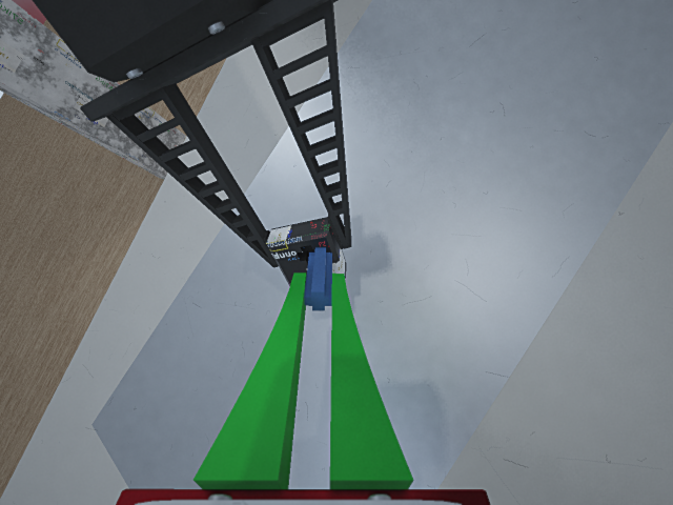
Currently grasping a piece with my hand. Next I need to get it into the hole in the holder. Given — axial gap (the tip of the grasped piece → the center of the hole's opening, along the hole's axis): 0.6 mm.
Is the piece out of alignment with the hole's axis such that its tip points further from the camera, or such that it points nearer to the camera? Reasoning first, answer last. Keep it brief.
If it were straight, the piece would be seen about 41° from end-on
It's seen about 38° from end-on
Its back end leans 41 - 38 = 3° nearer to the camera, so its tip points further from the camera
Answer: further
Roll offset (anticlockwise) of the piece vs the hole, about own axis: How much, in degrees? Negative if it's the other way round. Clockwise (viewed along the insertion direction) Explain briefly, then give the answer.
Across its tip, its midline runs from (309, 256) to (332, 256)
Matched to the hole, that would run from (310, 259) to (331, 254)
So it's rolled about 16° clockwise
Answer: -16
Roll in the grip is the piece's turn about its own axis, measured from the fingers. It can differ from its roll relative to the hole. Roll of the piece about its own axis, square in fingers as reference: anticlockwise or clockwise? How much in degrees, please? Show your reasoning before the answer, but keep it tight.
Across its tip, its midline runs from (309, 256) to (332, 256)
Square in the fingers, that would run from (309, 256) to (332, 256)
So it's rolled about 0°
Answer: 0°
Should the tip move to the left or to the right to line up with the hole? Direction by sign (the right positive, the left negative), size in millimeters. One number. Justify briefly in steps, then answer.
Tip at (320, 256), hole at (309, 255)
Gap along the axis ≈ 0.6 mm
Pushed straight in, it lands at (321, 256)
Its miss has a component of 11.6 px to the right
Scale that way ≈ 1.81 px/mm
Offset = 11.6 / 1.81 = 6.4 mm
Answer: -6.4
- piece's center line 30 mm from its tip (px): (318, 296)
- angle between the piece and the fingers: 0°
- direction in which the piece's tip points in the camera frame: [0.00, -0.62, 0.79]
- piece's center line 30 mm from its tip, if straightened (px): (315, 298)
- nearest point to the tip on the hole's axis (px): (309, 255)
